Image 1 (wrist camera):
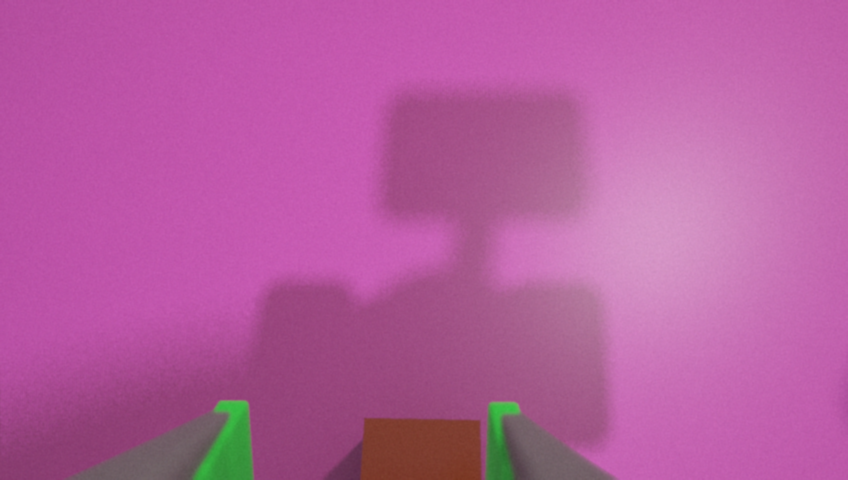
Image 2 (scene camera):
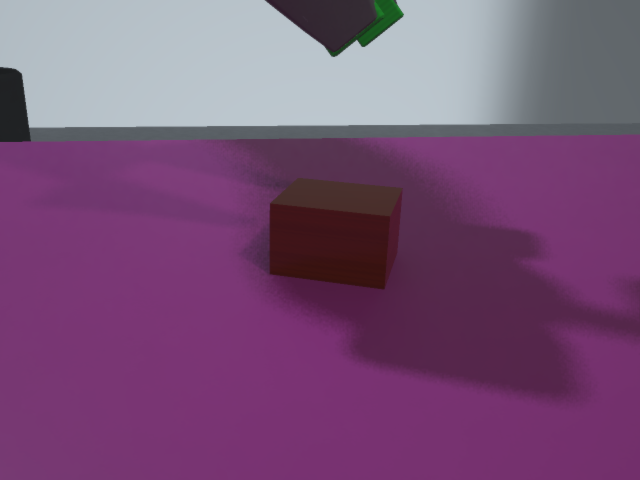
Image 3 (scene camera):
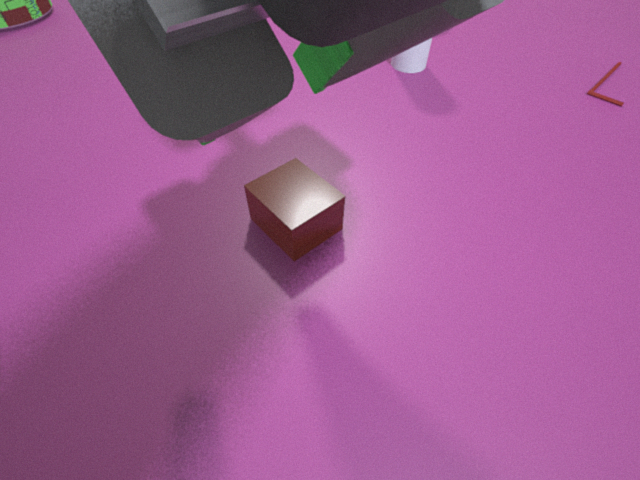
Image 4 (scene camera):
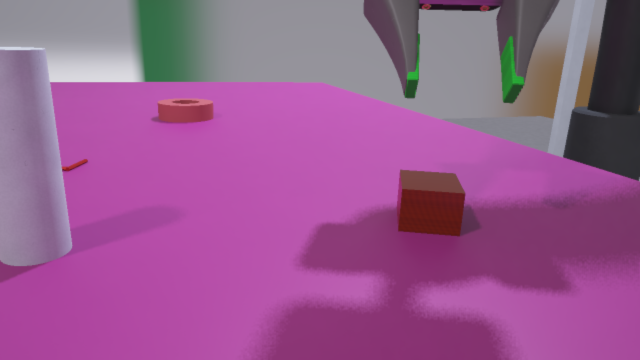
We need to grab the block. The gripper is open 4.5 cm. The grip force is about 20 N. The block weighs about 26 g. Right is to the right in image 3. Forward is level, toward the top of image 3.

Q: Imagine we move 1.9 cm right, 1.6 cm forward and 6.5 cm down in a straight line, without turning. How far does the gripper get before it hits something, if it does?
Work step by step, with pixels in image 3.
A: Path of the gripper's tip: (256, 95) to (310, 194)
Height above the table: 7.4 cm to 0.9 cm
After 4.9 cm, a finger hits the block at (269, 207).
Answer: About 4.9 cm
